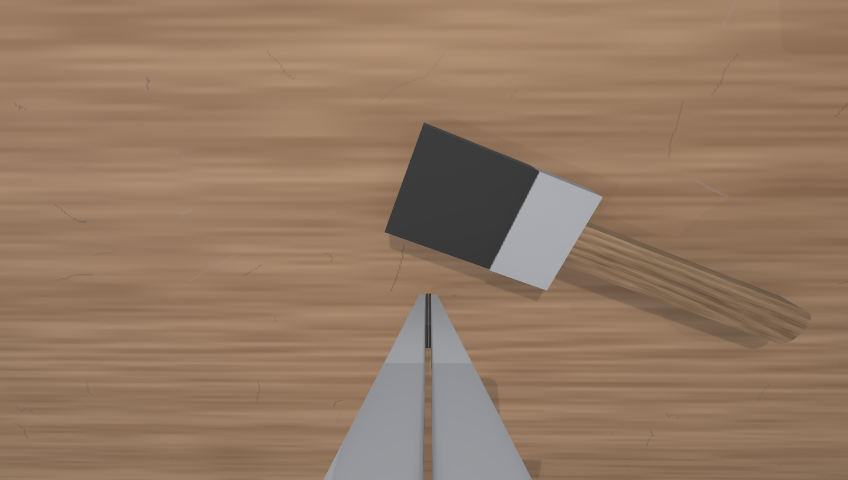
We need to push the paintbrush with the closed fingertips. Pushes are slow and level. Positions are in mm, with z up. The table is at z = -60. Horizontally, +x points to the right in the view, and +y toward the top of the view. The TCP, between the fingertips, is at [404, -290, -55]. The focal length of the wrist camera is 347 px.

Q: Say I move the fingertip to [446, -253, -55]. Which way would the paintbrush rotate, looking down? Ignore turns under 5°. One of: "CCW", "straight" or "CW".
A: CW

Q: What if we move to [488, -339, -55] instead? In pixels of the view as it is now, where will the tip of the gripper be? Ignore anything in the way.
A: [596, 387]
